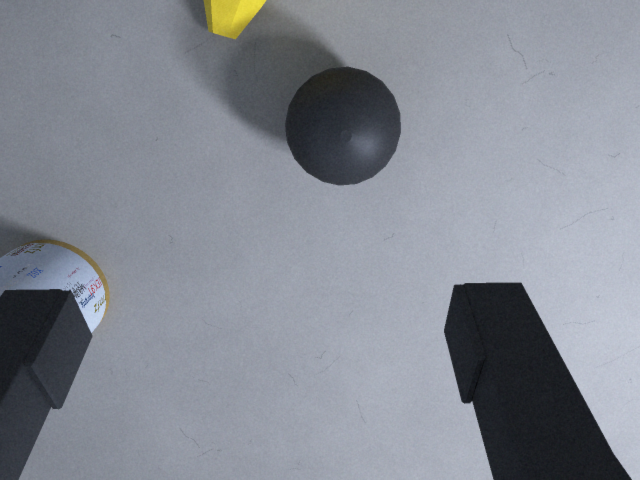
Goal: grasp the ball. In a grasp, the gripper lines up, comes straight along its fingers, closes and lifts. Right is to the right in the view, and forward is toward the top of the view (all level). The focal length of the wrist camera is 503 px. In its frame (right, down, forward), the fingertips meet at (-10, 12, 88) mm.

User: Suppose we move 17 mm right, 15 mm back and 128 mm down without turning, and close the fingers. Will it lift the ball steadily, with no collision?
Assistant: No.

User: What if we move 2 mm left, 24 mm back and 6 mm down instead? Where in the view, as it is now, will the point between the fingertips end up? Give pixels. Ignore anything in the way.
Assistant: (262, 400)

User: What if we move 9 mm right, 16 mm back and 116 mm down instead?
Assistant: (318, 210)

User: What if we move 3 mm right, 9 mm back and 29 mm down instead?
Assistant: (290, 287)

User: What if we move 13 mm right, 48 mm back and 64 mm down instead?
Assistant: (330, 347)

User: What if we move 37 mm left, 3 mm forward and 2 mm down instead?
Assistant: (59, 291)
